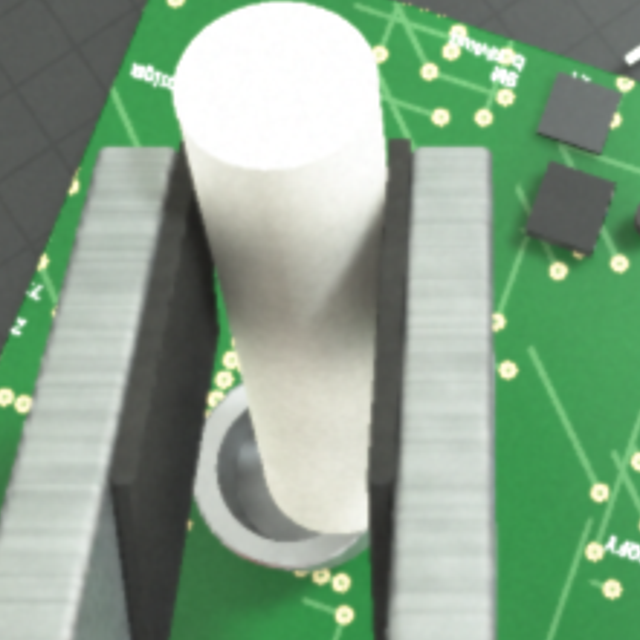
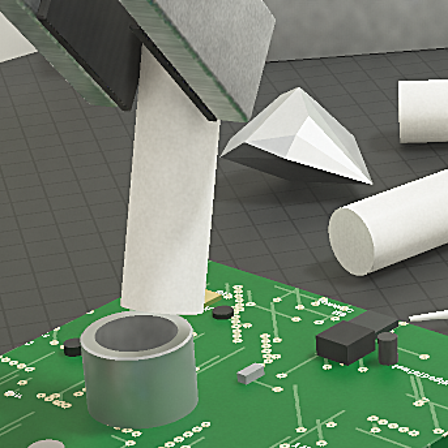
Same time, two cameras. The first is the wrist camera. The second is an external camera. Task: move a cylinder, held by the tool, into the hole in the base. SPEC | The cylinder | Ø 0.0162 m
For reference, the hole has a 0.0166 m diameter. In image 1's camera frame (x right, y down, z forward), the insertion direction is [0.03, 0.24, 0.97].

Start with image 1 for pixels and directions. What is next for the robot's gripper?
Swing the cylinder's rear end 20° down in the image, pivoting on its tip. Shift the cylinder 6.2 mm left. Then push it straight in.
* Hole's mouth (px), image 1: (290, 466)
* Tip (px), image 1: (340, 464)
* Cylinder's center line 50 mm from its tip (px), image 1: (300, 226)
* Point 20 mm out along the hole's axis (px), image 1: (265, 452)
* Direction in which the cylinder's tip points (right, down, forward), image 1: [0.02, 0.57, 0.82]
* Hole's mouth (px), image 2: (136, 333)
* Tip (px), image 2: (162, 308)
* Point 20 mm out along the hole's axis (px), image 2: (127, 240)
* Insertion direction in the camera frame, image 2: [0.07, 0.90, 0.43]
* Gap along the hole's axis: 6.2 mm
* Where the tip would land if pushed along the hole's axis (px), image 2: (164, 337)
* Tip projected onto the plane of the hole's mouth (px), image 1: (345, 468)

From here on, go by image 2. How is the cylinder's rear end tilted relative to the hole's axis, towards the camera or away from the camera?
Away

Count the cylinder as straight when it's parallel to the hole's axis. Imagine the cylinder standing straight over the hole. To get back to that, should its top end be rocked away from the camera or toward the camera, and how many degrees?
Toward the camera, 18 degrees.
